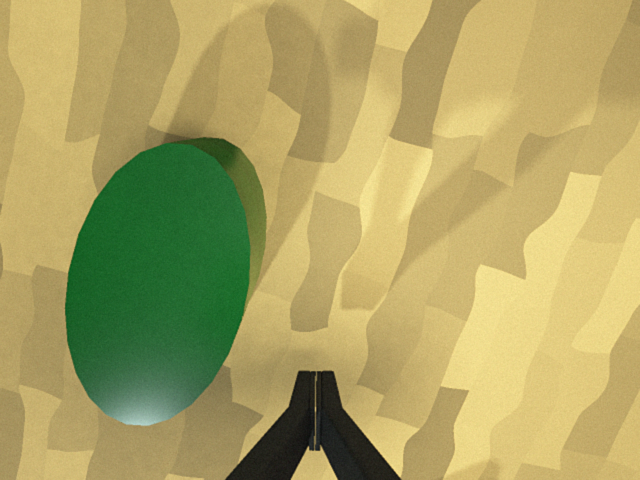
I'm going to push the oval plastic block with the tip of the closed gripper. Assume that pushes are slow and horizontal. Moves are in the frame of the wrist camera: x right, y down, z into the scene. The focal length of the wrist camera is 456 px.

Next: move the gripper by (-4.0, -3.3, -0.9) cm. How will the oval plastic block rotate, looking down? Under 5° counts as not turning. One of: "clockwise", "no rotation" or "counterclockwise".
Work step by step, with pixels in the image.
The push goes from (315, 390) to (191, 296).
In the image, it goes mostly left.
The center of mass is at (177, 273). Projected to the push's height, it's at (171, 280).
The push's line passes through the center of mass.
Pushing left, through the center of mass, slides it with almost no turn.
Answer: no rotation

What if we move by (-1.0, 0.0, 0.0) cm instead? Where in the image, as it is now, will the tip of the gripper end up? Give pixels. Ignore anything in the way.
(286, 390)

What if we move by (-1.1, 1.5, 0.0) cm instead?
(284, 432)

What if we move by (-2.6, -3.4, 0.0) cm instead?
(240, 291)

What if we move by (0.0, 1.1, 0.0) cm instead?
(315, 422)

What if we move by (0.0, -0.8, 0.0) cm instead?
(315, 366)

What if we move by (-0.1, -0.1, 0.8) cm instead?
(312, 380)
